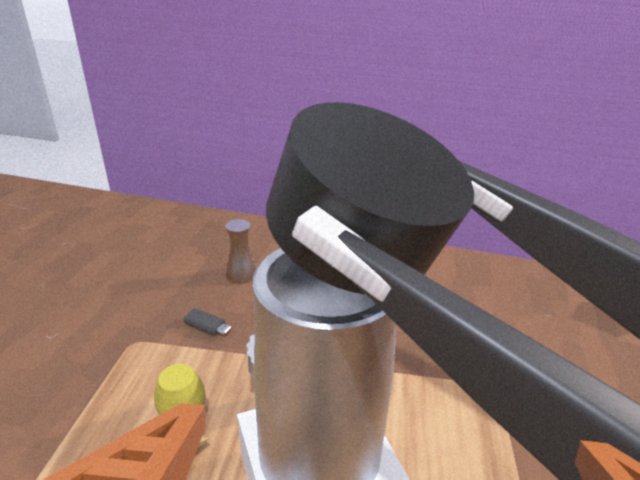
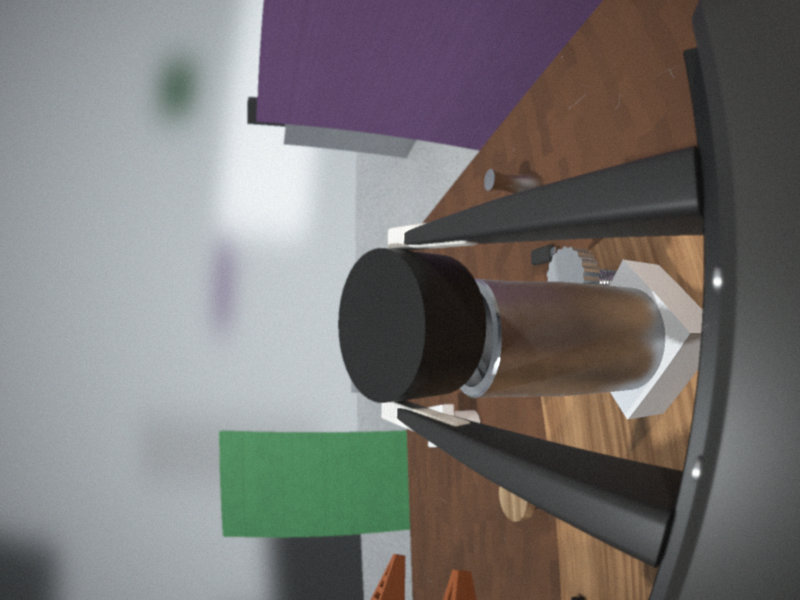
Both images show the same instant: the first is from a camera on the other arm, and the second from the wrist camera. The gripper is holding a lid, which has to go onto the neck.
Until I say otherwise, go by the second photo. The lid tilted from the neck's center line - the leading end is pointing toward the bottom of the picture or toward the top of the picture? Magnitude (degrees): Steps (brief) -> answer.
Leading end at (434, 324)
20 mm back along its center line: (395, 325)
If it were straight, that would be at (388, 323)
The difference has a component of 2.0 px toward the bottom of the picture
At about 2.55 px/mm, that's 2.0 / 2.55 = 0.8 mm
Its rear end leans asin(0.8 / 20) = 2° that way, so its leading end points toward the top of the picture
So: up, 2 deg
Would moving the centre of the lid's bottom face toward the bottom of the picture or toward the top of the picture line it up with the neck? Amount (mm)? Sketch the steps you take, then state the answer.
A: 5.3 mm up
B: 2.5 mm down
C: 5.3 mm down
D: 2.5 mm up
Leading end at (434, 324), neck at (470, 338)
Gap along the axis ≈ 18.7 mm
Pushed straight on, it lands at (475, 325)
Its miss has a component of 12.3 px toward the top of the picture
Scale that way ≈ 2.31 px/mm
Offset = 12.3 / 2.31 = 5.3 mm
So: C
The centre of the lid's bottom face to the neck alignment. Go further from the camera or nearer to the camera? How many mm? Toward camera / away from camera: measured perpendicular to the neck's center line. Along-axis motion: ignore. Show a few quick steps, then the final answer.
The second photo: leading end at (434, 324), neck at (470, 338)
The first photo: leading end at (349, 227), neck at (327, 276)
Let g be the gap along the axis, d the offset away from the second photo's camera, and s the offset downward in the second photo
s ≈ -5.3 mm
In the second photo it looks 14.7 mm out along the axis: 0.9 g + 0.43 d + 0.01 s = 14.7
In the first photo it looks 6.8 mm across the axis (right is positive): -0.9 d - 0.43 s = 6.8
Solving: g = 18.8 mm, d = -5.0 mm
So: further, 5.0 mm
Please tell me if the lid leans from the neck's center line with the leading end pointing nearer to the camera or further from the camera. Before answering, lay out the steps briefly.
If it were straight, the lid would be seen about 69° from end-on
It's seen about 49° from end-on
Its rear end leans 69 - 49 = 20° nearer to the camera, so its leading end points further from the camera
So: further
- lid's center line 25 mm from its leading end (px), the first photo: (379, 168)
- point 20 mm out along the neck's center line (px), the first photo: (329, 226)
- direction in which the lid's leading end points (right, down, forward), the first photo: [-0.31, 0.69, 0.65]
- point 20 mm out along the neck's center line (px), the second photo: (427, 337)
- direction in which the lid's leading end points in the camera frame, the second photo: [0.80, 0.02, 0.60]
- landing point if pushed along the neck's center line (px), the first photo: (346, 272)
